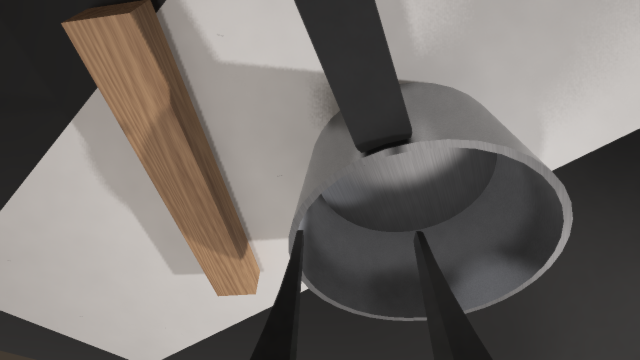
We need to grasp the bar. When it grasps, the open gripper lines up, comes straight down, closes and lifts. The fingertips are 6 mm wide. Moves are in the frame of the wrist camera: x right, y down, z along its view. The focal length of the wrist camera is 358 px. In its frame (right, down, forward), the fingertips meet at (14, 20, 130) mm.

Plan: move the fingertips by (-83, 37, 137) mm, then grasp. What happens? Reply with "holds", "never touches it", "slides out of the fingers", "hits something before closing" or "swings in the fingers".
holds

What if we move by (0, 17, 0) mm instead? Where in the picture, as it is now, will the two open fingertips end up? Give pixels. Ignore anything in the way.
(302, 281) and (413, 283)

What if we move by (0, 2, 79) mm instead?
(309, 217) and (378, 218)

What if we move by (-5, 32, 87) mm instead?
(301, 265) and (368, 266)

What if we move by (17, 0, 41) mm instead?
(343, 221) and (428, 222)

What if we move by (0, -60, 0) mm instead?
(303, 68) and (414, 67)

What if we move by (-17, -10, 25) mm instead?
(268, 202) and (360, 203)

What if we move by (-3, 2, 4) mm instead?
(294, 237) and (402, 238)
